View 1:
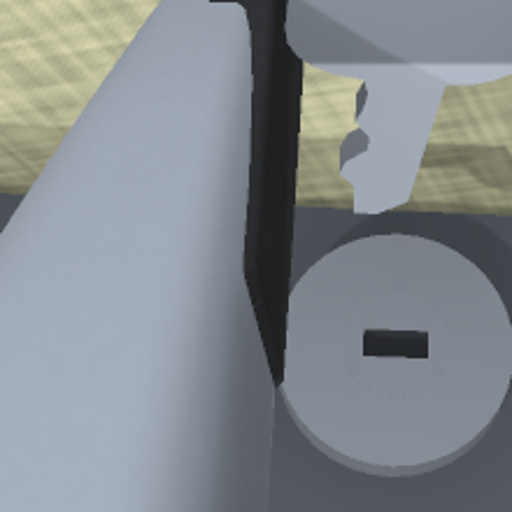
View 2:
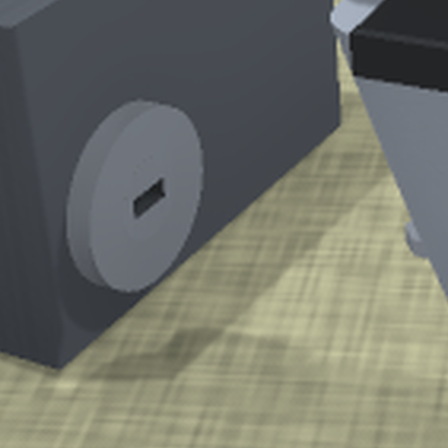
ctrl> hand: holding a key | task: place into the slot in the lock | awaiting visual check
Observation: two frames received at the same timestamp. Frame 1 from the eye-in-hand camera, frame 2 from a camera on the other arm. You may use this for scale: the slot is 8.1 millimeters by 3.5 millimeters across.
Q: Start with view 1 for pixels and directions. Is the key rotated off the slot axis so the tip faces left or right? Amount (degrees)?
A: Left, 5°
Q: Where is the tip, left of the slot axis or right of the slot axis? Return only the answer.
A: Left
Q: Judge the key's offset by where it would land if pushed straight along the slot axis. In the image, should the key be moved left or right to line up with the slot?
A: Right
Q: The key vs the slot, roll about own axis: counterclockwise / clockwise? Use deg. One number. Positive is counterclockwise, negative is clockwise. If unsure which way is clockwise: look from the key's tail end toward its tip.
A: 1
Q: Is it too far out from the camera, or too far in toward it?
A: Too far in toward the camera, 2.8 mm.
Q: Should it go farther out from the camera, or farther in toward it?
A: Farther out from the camera, 2.8 mm.
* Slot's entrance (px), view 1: (395,343)
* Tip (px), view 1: (365,200)
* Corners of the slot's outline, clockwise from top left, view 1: (363,328), (428,331), (427,358), (362,356)
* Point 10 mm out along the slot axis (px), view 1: (399,313)
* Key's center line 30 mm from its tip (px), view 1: (411,24)
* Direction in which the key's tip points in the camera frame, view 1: [-0.15, 0.57, 0.81]
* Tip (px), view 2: (409,229)
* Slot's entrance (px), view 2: (148,198)
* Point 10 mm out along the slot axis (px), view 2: (201,211)
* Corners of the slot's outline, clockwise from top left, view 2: (132,201), (162,177), (164,196), (134,220)
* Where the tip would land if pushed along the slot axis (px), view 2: (165,170)
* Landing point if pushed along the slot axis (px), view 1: (355,362)
